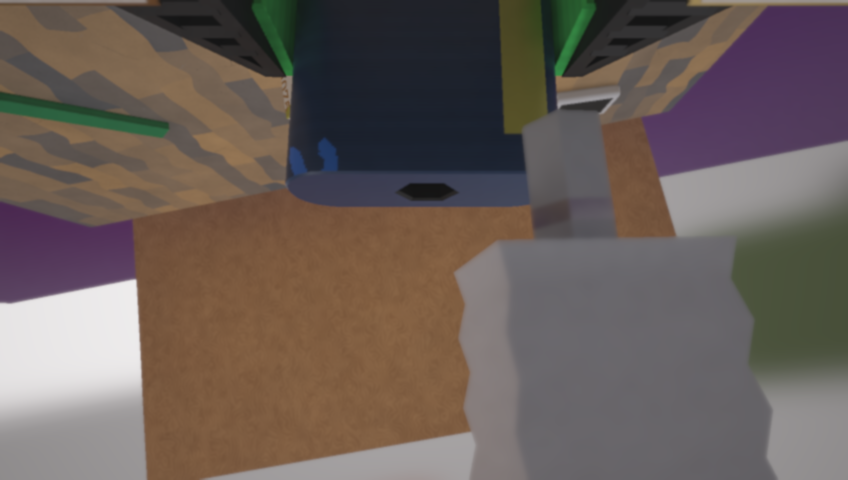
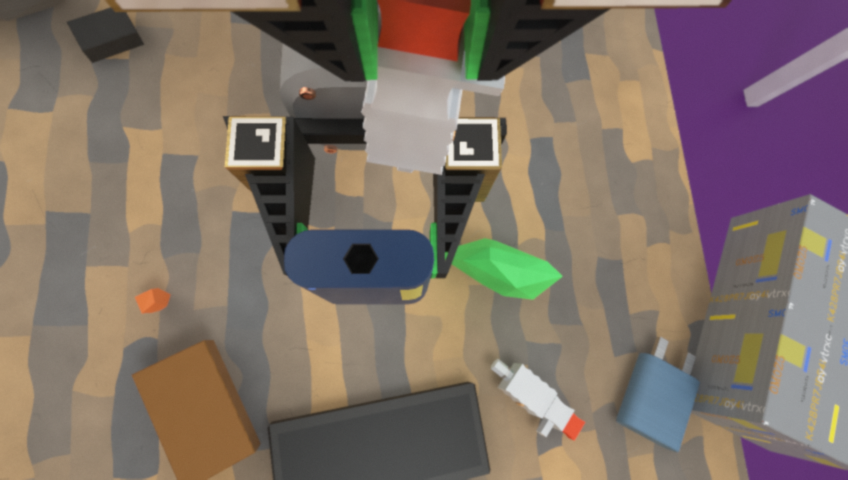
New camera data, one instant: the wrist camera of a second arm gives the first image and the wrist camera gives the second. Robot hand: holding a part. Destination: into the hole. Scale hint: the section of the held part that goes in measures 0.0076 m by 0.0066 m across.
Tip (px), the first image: [561, 127]
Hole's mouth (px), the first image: [426, 192]
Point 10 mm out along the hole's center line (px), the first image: [426, 259]
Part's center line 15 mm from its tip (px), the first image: [582, 290]
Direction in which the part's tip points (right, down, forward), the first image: [-0.06, -0.97, 0.22]
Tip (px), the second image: [406, 161]
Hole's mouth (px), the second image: [360, 258]
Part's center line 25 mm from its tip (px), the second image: [411, 118]
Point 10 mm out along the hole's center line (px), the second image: [356, 251]
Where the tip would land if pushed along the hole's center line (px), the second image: [406, 164]
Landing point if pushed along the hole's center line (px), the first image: [559, 101]

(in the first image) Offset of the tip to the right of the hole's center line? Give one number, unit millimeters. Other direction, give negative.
15.3

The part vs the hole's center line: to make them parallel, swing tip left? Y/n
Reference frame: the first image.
No

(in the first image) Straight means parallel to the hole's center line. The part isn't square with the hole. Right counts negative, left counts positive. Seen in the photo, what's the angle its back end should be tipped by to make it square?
3°

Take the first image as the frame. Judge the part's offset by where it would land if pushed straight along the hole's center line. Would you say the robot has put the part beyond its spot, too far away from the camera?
No

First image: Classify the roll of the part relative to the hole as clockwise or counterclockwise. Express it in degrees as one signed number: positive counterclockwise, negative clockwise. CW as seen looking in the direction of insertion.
-9
